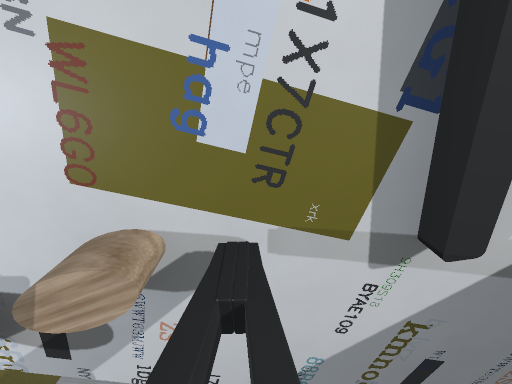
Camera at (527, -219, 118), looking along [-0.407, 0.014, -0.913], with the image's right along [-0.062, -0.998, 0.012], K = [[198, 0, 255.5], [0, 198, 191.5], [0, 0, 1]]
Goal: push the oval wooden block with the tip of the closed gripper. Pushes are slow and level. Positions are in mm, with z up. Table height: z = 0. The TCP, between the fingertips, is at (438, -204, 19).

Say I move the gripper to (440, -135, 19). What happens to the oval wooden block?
It slides, and turns counterclockwise by about 10° (seen from above).

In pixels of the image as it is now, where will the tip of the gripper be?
(132, 259)

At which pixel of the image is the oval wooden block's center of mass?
(97, 278)

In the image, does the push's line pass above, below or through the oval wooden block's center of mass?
Above it
